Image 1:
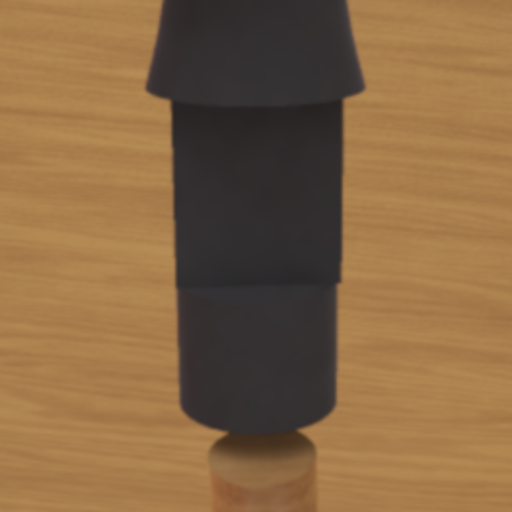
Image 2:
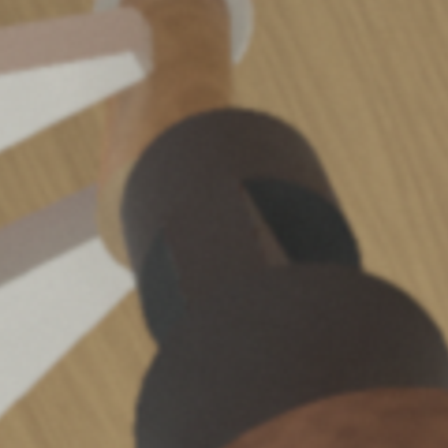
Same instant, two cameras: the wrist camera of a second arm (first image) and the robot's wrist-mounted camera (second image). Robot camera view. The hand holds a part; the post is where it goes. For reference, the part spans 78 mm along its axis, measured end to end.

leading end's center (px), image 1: (258, 402)
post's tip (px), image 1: (261, 454)
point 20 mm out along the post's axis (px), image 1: (252, 288)
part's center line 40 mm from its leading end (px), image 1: (255, 41)
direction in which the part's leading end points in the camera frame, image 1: [0.00, 0.96, 0.28]
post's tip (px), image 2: (166, 216)
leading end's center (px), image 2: (225, 204)
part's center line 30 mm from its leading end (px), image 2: (285, 378)
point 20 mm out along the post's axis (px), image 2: (162, 331)
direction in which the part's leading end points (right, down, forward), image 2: [-0.22, -0.24, 0.95]
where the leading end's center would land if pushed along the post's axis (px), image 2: (224, 187)
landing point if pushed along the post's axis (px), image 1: (259, 427)
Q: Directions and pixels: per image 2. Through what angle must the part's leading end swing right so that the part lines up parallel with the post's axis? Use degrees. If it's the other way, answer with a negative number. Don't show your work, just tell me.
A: 8
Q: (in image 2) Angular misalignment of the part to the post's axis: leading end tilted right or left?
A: left
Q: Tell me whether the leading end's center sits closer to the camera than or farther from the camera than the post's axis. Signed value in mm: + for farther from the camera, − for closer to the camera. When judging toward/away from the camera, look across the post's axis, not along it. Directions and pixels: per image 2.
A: -3
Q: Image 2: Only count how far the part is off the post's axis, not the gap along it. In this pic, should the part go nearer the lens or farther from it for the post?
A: Farther
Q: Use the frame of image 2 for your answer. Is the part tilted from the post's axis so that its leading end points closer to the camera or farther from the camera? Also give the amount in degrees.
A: farther, 1°
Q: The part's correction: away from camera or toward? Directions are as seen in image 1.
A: Toward the camera.
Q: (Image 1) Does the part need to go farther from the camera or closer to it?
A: Closer to the camera, by 5 mm.
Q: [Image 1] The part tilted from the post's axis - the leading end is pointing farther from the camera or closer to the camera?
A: closer
